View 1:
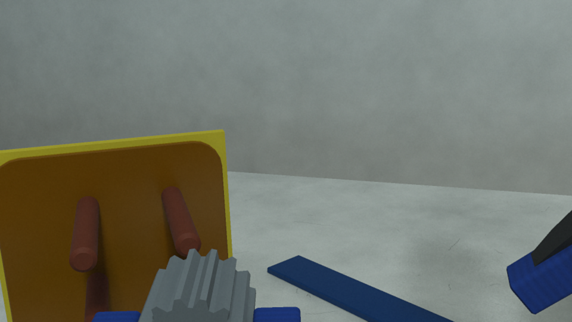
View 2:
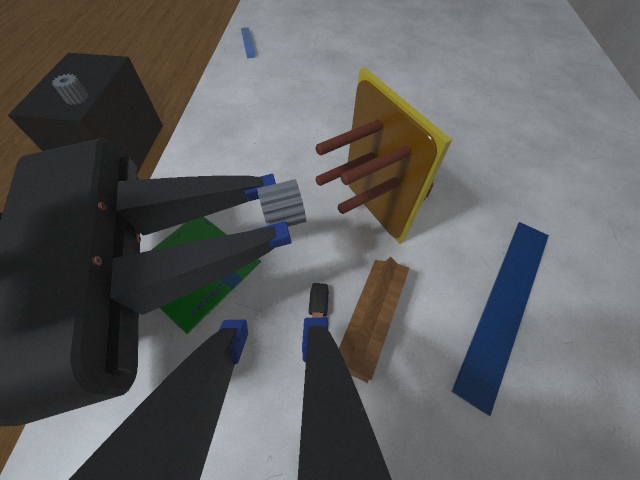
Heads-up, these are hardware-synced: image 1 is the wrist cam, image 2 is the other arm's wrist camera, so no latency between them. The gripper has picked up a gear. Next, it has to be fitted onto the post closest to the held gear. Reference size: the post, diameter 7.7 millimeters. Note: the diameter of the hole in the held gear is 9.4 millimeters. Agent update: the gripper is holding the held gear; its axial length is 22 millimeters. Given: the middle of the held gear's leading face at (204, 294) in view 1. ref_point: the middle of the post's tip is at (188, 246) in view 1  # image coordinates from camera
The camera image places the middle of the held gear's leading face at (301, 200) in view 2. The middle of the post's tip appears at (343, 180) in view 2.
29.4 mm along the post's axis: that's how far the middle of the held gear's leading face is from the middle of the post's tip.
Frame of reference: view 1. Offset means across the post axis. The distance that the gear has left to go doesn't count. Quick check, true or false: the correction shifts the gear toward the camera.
True

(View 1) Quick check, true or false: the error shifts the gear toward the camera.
False

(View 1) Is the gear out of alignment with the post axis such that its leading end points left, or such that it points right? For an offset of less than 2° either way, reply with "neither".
right

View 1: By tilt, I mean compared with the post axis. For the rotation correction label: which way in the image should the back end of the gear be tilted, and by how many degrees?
Right, 16°
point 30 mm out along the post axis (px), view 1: (204, 291)
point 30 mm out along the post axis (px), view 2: (300, 200)
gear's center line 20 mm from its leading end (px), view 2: (267, 209)
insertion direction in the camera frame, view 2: [0.85, -0.44, 0.28]
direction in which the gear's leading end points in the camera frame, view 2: [0.96, -0.26, 0.09]
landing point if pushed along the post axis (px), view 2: (342, 181)
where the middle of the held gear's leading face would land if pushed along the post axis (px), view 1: (189, 250)

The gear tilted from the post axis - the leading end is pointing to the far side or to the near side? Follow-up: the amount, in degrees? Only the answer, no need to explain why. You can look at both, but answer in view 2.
near side, 13°

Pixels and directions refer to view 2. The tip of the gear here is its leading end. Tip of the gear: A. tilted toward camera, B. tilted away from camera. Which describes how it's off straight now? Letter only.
A
